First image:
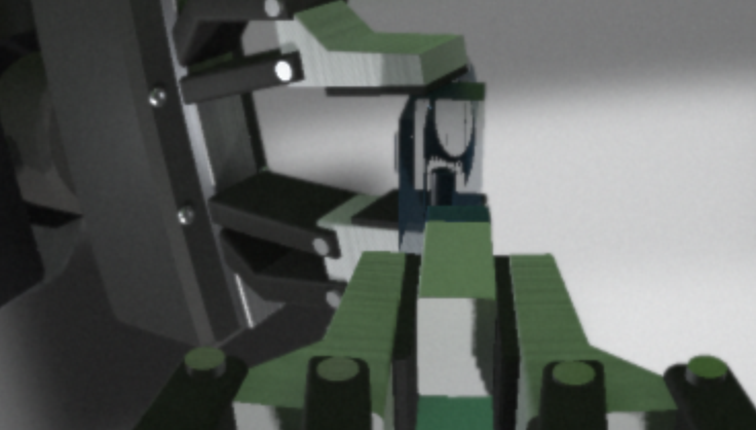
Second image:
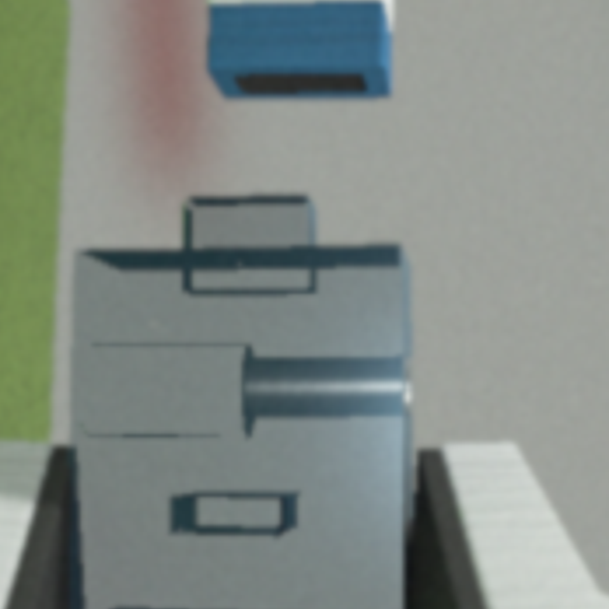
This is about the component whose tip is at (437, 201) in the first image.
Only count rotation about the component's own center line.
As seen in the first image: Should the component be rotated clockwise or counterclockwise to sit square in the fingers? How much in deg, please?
10° counterclockwise
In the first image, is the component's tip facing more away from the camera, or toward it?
Toward
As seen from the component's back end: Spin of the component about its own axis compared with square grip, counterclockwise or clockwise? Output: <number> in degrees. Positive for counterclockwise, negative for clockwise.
10
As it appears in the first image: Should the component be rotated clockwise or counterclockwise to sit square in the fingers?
Counterclockwise
